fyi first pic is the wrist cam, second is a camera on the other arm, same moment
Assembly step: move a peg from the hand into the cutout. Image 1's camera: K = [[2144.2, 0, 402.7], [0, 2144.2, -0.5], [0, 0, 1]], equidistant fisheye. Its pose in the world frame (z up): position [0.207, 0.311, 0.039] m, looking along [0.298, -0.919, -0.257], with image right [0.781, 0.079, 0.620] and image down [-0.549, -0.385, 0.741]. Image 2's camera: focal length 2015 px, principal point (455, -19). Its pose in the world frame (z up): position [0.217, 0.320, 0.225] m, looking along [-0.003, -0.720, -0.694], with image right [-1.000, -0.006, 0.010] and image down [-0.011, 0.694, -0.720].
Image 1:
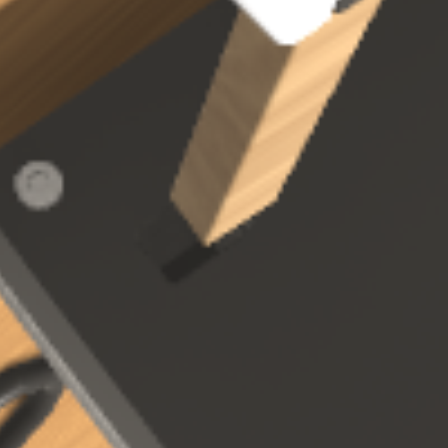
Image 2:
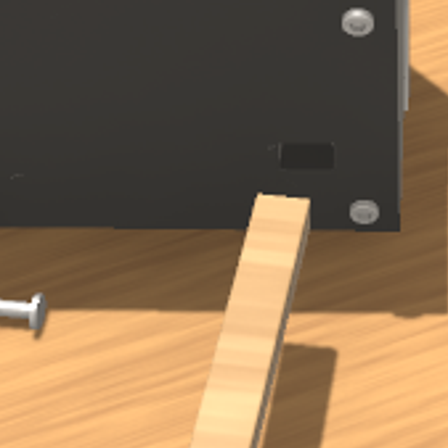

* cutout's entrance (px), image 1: (188, 233)
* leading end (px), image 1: (222, 197)
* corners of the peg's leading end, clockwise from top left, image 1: (168, 195), (240, 149), (277, 200), (204, 247)
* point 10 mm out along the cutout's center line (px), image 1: (186, 202)
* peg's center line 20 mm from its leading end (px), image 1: (256, 122)
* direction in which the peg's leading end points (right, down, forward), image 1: [-0.21, 0.39, 0.90]
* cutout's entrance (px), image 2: (306, 157)
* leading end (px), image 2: (284, 208)
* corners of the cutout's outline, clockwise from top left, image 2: (277, 144), (333, 144), (334, 171), (279, 170)
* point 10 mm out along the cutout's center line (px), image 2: (302, 208)
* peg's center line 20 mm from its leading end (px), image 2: (258, 310)
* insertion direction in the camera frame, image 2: [0.01, -0.69, 0.72]
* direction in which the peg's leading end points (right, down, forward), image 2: [0.12, -0.63, 0.77]
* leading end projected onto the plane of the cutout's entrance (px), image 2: (289, 148)
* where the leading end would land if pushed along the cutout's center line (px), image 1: (222, 235)

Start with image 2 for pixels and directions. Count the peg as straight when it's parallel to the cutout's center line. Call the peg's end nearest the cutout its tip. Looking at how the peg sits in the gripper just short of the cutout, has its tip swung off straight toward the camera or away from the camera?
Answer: Its tip has swung 3.8° away from the camera.

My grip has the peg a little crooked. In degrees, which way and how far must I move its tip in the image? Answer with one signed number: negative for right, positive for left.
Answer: 6.8°

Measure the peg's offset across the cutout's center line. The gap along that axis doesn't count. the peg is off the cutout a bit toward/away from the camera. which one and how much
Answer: toward, 1.8 mm

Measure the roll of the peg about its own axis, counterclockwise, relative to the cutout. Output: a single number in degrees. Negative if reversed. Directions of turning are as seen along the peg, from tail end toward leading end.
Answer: -1.2
